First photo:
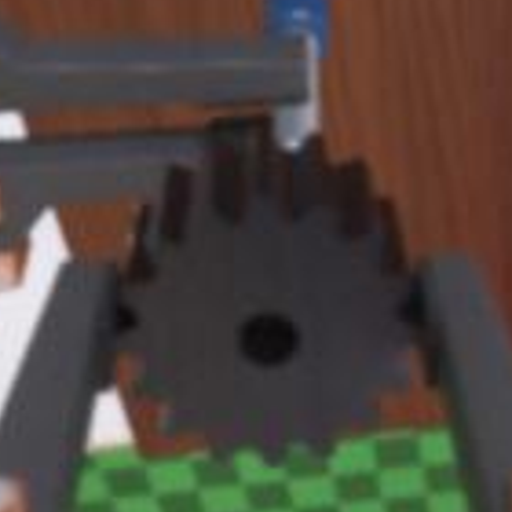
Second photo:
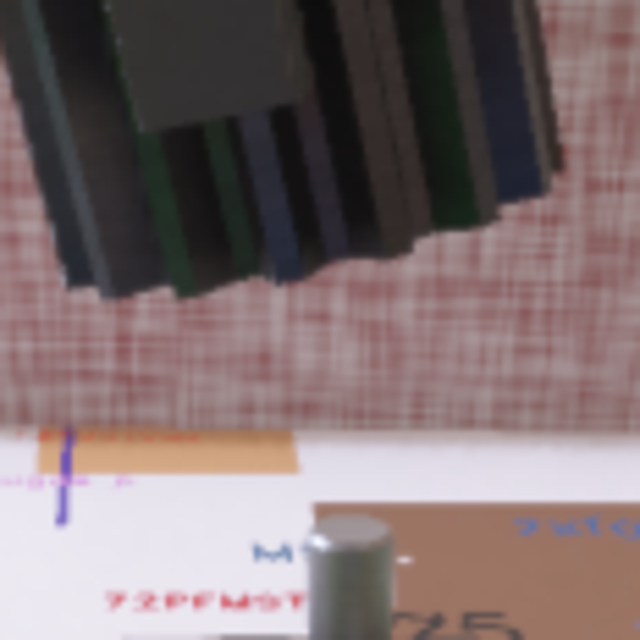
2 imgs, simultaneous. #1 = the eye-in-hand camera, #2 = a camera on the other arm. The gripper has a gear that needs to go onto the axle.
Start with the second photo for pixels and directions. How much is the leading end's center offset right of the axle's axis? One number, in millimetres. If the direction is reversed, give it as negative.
-2.8
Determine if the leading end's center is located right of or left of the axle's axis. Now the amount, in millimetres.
2.8 mm left
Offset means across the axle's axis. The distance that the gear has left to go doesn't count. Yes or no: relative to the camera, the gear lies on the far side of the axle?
No
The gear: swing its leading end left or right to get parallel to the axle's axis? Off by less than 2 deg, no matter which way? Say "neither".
left
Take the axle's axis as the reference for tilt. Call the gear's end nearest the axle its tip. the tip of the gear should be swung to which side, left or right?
left
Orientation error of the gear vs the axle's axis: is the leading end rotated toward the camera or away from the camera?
toward
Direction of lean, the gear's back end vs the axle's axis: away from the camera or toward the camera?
away
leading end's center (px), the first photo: [267, 253]
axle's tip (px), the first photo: [295, 163]
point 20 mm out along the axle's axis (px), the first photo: [295, 243]
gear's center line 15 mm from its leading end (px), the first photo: [268, 305]
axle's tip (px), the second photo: [350, 529]
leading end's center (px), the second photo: [311, 219]
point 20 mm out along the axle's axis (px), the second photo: [350, 280]
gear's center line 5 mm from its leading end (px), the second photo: [295, 149]
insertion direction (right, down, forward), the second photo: [0.00, 0.89, 0.46]
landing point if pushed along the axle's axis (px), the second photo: [313, 547]
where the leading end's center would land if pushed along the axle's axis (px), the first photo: [270, 148]
